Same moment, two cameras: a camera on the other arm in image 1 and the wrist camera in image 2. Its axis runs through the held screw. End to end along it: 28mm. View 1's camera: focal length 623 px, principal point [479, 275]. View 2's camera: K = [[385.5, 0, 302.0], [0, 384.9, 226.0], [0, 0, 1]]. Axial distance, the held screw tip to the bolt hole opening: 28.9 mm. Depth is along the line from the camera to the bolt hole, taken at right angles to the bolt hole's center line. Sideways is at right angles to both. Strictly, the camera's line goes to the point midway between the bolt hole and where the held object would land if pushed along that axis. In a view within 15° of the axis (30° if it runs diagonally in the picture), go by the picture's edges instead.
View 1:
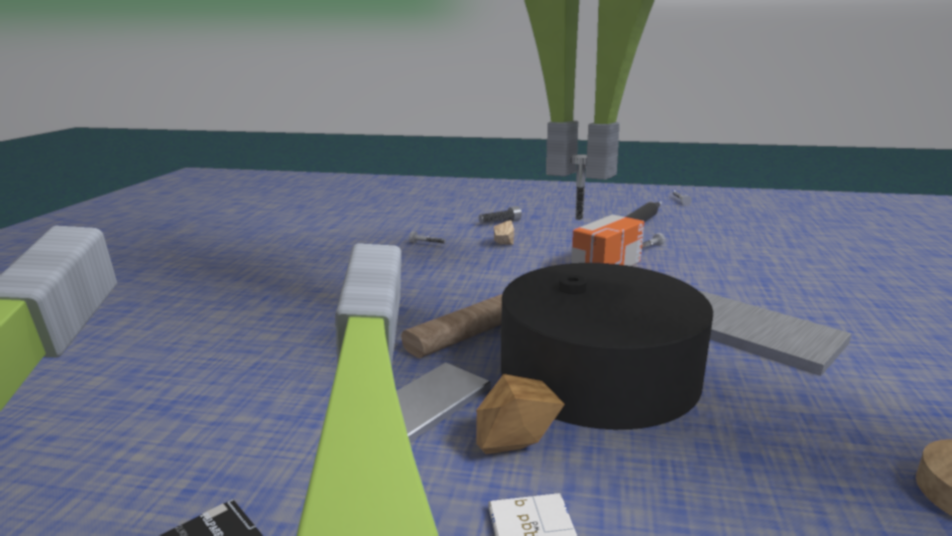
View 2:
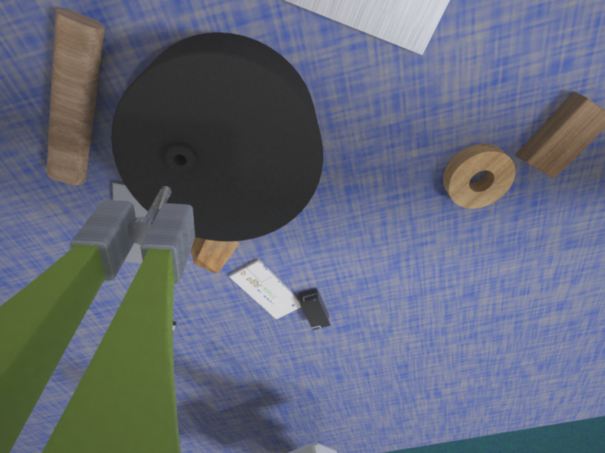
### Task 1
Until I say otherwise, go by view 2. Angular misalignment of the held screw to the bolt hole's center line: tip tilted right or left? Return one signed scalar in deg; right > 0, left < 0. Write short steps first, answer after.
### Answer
Tip at [166, 190]
20 mm back along its center line: [150, 219]
If it were straight, that would be at [152, 221]
The difference has a component of 2.9 px left
At about 3.2 px/mm, that's 2.9 / 3.2 = 0.9 mm
Its tail end leans asin(0.9 / 20) = 3° that way, so its tip points right
Answer: 3
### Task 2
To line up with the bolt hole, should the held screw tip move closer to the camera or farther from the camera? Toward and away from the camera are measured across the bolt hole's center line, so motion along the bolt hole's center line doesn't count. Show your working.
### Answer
View 2: tip at [166, 190], bolt hole at [180, 160]
View 1: tip at [579, 219], bolt hole at [572, 279]
Let g be the gap along the axis, d the offset away from view 2's camera, and s the offset to the right in view 2
s ≈ -0.3 mm
In view 2 it looks 12.5 mm out along the axis: 0.5 g + 0.87 d = 12.5
In view 1 it looks 27.5 mm out along the axis: 0.93 g - 0.26 d - 0.26 s = 27.5
Solving: g = 28.9 mm, d = -2.2 mm
Answer: Farther
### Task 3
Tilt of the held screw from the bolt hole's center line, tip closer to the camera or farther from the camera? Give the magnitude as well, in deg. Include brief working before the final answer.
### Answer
Tip at [166, 190]
20 mm back along its center line: [150, 219]
If it were straight, that would be at [152, 221]
The difference has a component of 1.4 px closer to the camera
At about 2.34 px/mm, that's 1.4 / 2.34 = 0.6 mm
Its tail end leans asin(0.6 / 20) = 2° that way, so its tip points farther from the camera
Answer: Farther, 2°
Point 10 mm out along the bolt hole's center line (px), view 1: [573, 259]
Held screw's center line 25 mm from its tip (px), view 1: [581, 164]
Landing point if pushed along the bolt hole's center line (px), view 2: [181, 155]
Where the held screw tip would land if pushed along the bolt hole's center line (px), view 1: [575, 278]
